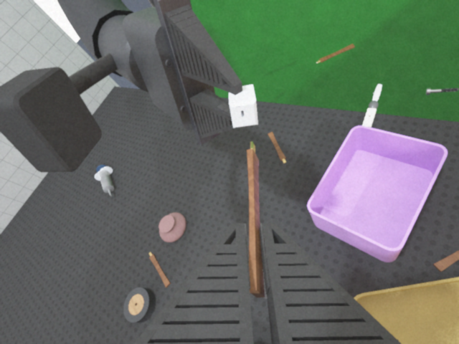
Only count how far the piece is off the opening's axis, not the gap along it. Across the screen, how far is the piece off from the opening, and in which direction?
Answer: 3 mm to the right
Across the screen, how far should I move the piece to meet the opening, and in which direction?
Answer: 3 mm to the left
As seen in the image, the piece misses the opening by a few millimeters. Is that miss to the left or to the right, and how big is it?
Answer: To the right, 3 mm
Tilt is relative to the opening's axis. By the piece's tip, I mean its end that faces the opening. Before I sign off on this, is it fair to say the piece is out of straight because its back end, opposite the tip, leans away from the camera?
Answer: Yes
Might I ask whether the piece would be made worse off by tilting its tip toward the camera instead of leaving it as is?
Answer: Yes
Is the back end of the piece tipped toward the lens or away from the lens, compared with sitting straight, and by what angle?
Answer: Away from the lens, 5°
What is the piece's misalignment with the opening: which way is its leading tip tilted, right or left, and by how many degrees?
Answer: Right, 5 degrees
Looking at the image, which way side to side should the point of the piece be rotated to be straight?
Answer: Left
